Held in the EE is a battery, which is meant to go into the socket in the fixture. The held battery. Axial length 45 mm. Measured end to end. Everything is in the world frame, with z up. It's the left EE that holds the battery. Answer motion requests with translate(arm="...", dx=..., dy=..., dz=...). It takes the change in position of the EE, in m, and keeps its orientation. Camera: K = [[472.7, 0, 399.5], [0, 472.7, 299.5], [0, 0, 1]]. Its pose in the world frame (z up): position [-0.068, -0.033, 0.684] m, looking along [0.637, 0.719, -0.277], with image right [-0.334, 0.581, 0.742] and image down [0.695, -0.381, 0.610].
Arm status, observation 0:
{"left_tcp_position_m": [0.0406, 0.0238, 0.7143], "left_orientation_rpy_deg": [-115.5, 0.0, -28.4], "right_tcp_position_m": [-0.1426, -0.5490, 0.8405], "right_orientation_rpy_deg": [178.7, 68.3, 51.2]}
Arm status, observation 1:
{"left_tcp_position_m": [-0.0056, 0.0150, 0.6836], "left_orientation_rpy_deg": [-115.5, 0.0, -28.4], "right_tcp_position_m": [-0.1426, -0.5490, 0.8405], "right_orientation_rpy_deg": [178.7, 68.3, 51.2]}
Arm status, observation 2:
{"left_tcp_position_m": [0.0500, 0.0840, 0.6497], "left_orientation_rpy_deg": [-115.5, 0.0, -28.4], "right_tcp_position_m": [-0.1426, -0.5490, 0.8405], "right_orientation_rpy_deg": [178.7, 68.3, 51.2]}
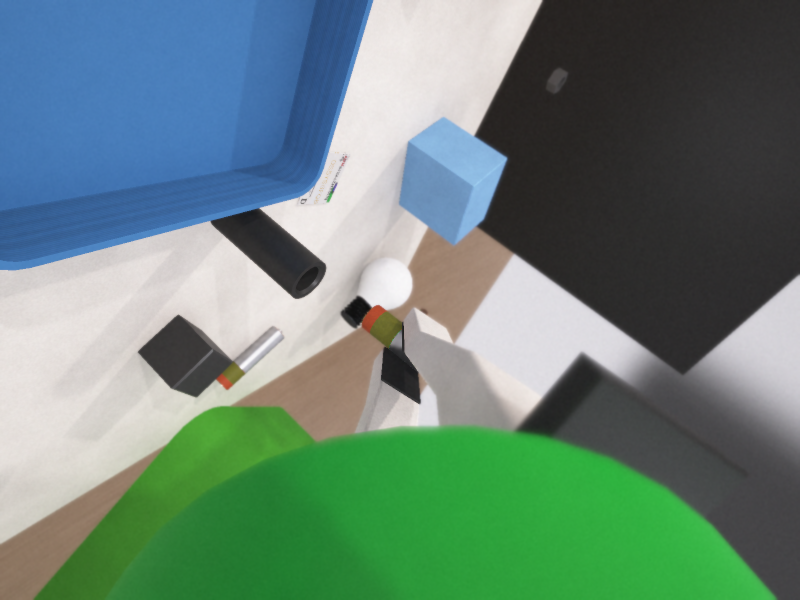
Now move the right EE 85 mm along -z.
translate(arm="right", dx=0.0000, dy=0.0000, dz=-0.0850)
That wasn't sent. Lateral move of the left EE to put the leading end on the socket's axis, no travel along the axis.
translate(arm="left", dx=0.0022, dy=-0.0046, dz=0.0000)
